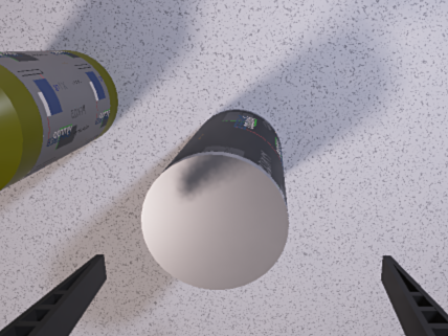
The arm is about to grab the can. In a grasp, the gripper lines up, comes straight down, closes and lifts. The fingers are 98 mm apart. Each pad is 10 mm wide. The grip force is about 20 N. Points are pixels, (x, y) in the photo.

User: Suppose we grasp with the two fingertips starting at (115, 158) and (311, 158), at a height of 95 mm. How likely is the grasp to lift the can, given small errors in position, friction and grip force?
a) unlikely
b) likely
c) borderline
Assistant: c
